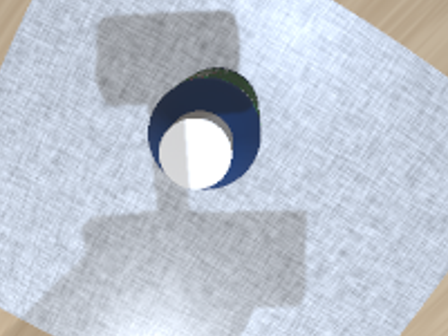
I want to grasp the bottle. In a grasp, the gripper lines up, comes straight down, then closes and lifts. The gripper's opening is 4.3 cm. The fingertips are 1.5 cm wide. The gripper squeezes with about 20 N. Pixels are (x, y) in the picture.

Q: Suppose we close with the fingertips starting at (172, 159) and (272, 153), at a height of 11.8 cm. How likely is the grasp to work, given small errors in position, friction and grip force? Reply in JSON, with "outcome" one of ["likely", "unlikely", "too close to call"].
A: {"outcome": "too close to call"}
